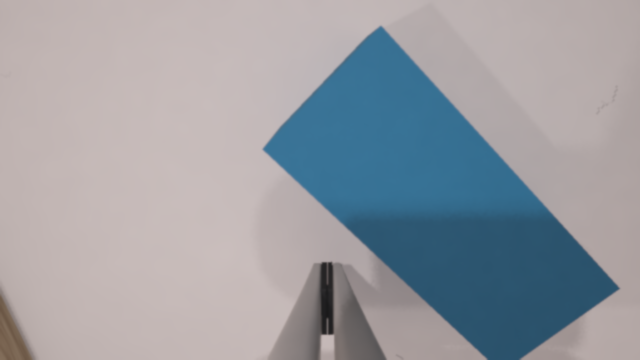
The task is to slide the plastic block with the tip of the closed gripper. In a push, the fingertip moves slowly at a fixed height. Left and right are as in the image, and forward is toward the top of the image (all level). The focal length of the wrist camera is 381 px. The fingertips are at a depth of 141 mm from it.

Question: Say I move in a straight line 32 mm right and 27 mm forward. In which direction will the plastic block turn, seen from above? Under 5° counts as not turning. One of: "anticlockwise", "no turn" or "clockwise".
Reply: anticlockwise

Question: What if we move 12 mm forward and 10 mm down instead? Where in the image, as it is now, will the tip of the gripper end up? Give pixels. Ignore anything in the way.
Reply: (327, 241)

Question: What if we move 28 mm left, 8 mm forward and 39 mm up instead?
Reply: (221, 334)
